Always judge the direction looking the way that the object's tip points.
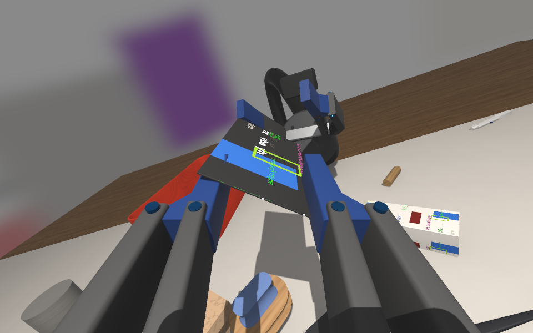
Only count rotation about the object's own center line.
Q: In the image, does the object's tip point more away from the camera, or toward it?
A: away
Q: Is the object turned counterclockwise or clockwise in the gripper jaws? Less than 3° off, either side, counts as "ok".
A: clockwise
